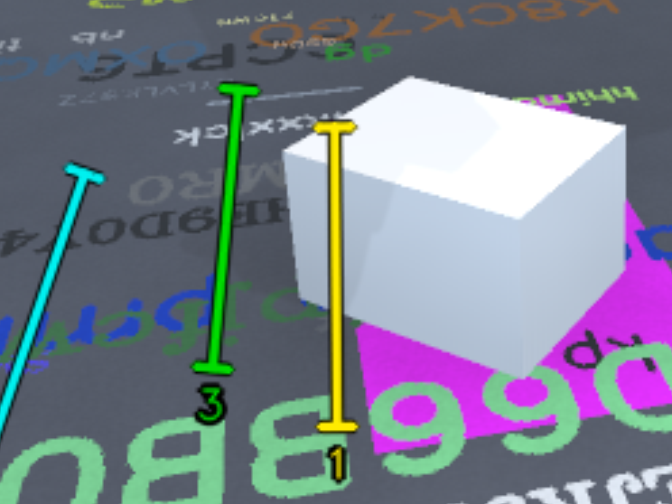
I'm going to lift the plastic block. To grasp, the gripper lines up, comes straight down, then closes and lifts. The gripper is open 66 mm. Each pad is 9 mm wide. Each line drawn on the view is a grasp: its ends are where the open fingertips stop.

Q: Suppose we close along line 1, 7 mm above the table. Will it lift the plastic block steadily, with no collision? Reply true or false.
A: false
